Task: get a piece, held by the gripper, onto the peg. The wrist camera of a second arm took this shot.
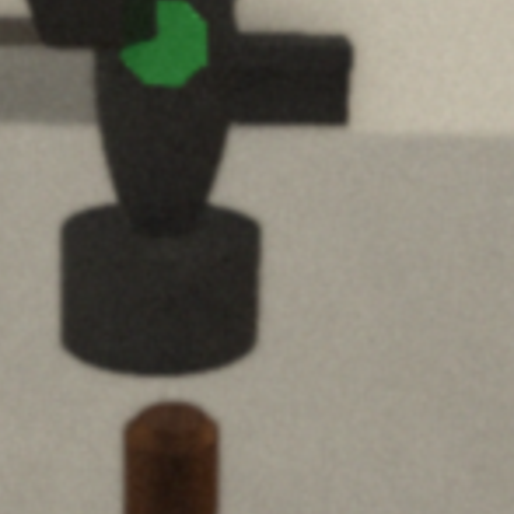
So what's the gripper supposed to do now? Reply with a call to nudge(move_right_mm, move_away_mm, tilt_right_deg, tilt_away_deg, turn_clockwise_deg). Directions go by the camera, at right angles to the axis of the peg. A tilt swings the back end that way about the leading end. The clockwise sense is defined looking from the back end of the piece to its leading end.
nudge(1.1, 3.2, -1, -1, 0)

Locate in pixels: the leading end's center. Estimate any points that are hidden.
(159, 338)

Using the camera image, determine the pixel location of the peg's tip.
(171, 415)

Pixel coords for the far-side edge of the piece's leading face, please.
(160, 303)

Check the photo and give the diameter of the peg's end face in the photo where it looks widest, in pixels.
68

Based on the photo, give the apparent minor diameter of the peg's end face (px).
31

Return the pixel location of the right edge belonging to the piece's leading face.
(258, 338)

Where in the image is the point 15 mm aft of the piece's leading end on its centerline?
(163, 167)

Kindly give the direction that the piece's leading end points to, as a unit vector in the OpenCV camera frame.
[-0.04, 0.99, 0.17]

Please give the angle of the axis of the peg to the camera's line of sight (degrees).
64

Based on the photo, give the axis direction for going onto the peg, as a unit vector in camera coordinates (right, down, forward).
[-0.02, 0.98, 0.19]

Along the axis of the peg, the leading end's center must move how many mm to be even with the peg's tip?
8.7 mm

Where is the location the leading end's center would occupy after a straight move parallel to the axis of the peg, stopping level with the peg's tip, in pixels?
(159, 432)

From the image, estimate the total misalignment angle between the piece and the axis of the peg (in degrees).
2
